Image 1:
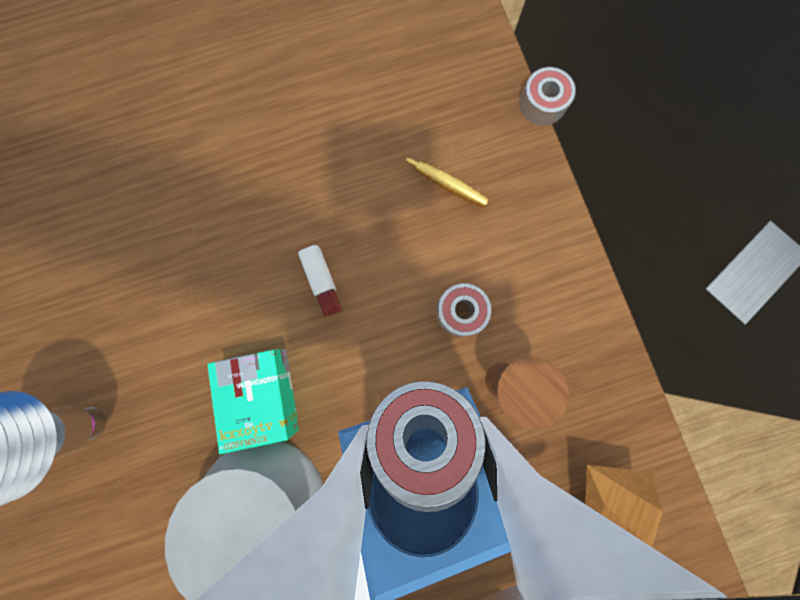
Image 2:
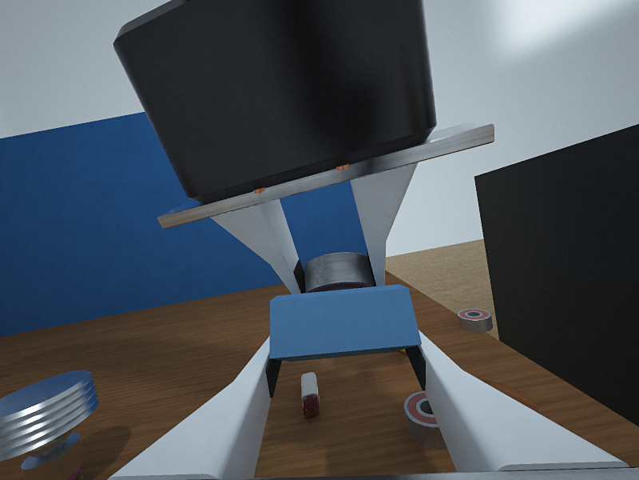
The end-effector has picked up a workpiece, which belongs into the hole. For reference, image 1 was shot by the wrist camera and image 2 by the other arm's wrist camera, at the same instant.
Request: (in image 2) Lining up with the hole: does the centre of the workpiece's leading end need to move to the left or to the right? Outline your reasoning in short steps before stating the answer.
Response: Leading end at (340, 293), hole at (331, 303)
Gap along the axis ≈ 6.5 mm
Pushed straight in, it lands at (342, 306)
Its miss has a component of 9.7 px to the right
Scale that way ≈ 2.11 px/mm
Offset = 9.7 / 2.11 = 4.6 mm
Final answer: Left
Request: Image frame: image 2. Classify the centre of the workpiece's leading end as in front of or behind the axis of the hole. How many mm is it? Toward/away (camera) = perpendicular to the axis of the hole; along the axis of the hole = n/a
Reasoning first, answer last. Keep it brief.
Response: Leading end at (340, 293), hole at (331, 303)
Gap along the axis ≈ 6.5 mm
Pushed straight in, it lands at (342, 306)
Its miss has a component of 4.0 px away from the viewer
Scale that way ≈ 0.45 px/mm
Offset = 4.0 / 0.45 = 8.9 mm
Final answer: Behind, 8.9 mm
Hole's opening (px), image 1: (421, 485)
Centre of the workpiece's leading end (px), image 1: (426, 449)
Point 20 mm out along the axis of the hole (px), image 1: (418, 475)
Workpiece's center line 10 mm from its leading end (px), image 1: (425, 441)
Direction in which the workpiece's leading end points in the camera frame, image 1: [0.08, 0.61, 0.79]
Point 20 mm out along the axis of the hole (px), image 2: (327, 262)
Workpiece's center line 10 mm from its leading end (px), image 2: (338, 274)
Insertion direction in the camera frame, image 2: [0.08, 0.89, -0.44]
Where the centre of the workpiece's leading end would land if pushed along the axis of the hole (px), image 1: (426, 453)
